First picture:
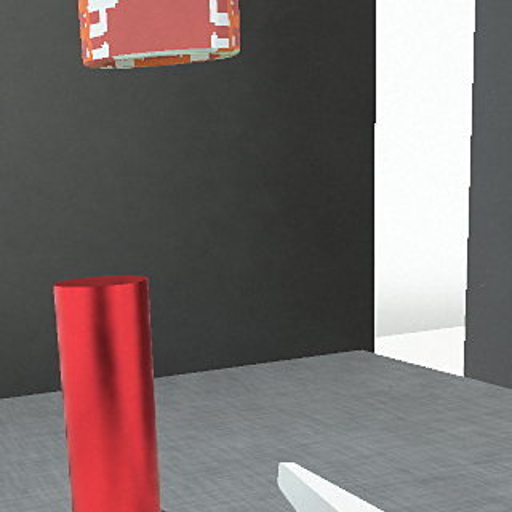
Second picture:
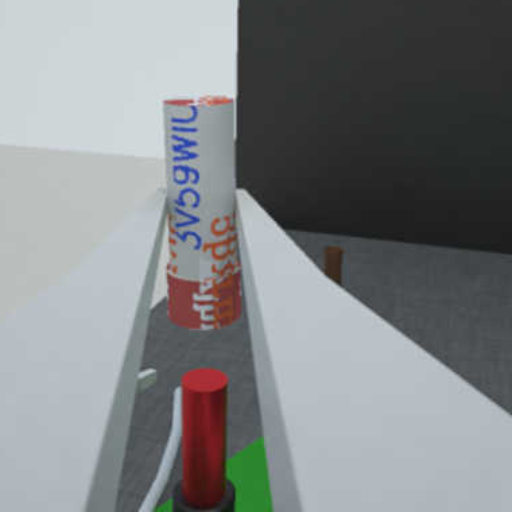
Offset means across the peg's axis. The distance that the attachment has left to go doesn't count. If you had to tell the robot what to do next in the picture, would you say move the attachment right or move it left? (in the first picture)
I'd say move it left.
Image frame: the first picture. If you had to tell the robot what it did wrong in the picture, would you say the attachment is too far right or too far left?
I'd say it's too far right.
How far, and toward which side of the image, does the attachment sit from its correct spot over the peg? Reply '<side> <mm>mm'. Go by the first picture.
right 8mm
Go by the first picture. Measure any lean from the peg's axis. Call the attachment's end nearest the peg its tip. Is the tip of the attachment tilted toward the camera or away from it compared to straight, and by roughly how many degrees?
Away from the camera, 2°
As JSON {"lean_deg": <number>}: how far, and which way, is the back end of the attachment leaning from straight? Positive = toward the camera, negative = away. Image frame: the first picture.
{"lean_deg": 2}
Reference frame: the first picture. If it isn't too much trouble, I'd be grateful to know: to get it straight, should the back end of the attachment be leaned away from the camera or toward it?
Away
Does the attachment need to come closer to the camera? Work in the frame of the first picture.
No.
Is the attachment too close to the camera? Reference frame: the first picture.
Yes.
